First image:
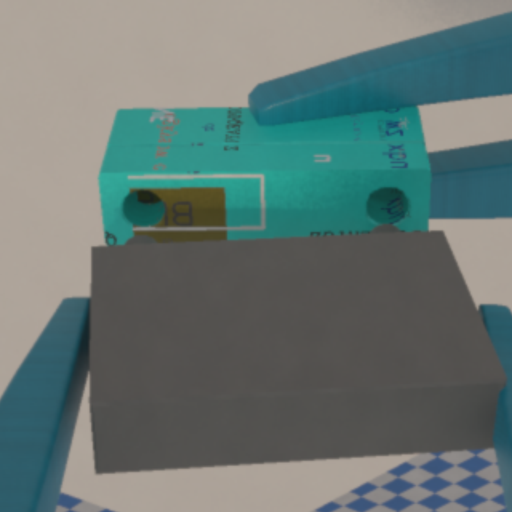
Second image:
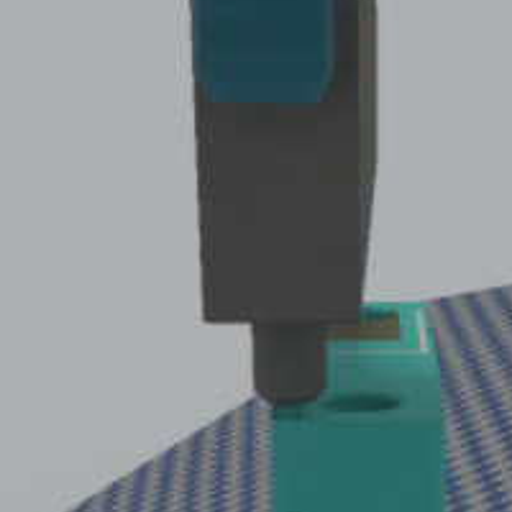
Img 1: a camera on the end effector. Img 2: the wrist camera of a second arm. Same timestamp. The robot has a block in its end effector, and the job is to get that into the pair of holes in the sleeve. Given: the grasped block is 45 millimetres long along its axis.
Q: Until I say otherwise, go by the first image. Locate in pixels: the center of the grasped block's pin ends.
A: (263, 243)

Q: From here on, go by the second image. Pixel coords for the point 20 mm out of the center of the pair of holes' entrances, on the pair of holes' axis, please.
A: (358, 111)

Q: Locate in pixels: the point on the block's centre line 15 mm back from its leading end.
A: (300, 142)

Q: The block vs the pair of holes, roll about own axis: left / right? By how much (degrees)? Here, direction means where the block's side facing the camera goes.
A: Left, 2°

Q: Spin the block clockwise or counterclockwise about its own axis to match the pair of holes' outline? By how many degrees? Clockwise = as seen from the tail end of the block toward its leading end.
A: Counterclockwise, 2°

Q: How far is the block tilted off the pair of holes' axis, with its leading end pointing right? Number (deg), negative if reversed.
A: 1

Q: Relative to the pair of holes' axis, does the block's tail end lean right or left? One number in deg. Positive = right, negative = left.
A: -1

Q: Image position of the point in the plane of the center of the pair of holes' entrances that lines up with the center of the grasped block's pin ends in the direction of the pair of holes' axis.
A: (304, 352)

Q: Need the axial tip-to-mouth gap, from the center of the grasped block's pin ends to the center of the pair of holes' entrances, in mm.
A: 2.7 mm

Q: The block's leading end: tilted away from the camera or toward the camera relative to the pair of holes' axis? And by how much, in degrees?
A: Away, 7°

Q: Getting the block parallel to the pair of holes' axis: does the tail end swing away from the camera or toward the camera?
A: Away

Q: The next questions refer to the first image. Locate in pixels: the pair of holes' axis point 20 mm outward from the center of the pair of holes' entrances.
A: (261, 277)

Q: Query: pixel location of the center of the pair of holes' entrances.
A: (265, 208)

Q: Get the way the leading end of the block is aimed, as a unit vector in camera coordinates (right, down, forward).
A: [-0.12, -0.55, 0.83]

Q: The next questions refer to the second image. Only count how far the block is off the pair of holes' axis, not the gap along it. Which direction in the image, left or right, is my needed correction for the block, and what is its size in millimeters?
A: Right, 4.5 mm

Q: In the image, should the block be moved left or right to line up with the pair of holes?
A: Right

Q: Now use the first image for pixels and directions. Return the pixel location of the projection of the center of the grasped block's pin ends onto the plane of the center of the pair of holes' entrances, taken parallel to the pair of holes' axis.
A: (264, 234)

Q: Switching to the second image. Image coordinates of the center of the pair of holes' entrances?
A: (358, 353)

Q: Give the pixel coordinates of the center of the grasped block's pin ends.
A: (304, 320)

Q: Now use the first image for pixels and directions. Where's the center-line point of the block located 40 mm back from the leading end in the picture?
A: (296, 403)
